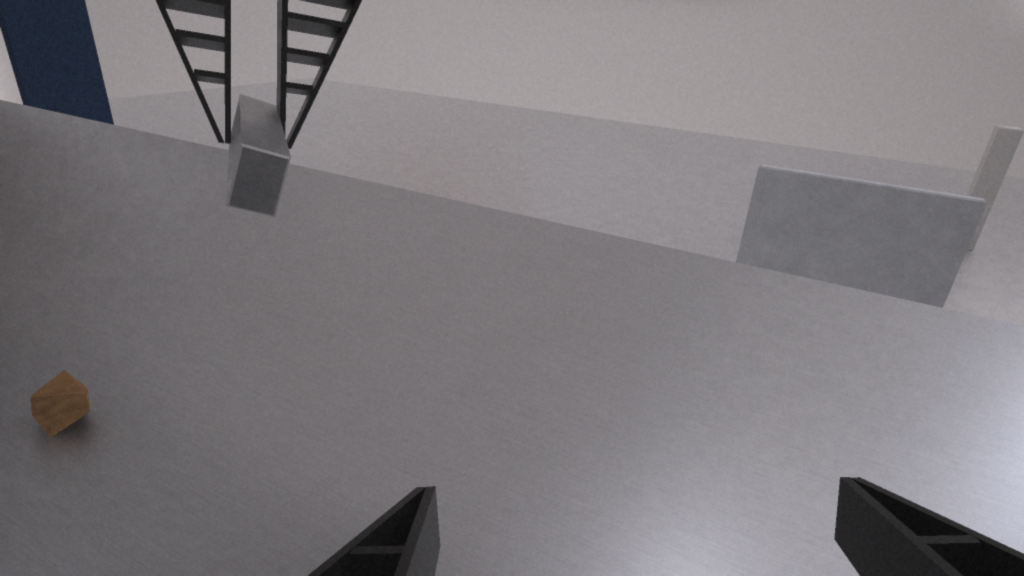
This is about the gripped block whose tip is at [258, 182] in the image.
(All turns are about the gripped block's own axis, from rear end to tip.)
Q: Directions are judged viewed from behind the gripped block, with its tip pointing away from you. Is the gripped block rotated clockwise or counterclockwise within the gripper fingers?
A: Counterclockwise

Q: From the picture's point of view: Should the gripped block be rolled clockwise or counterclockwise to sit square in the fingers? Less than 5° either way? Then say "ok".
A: Counterclockwise
